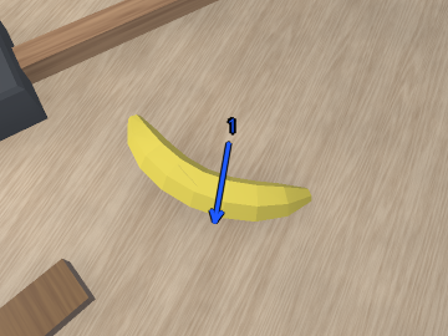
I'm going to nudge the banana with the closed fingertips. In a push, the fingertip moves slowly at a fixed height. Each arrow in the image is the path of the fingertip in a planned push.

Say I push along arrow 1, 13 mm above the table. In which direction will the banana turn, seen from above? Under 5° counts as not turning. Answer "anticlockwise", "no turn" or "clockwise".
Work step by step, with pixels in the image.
The push goes from [228, 143] to [214, 221].
In the image, it goes mostly down.
The center of mass is at [203, 178].
The push's line passes right of the center of mass.
Pushing down, right of the center of mass, turns it clockwise.
Answer: clockwise
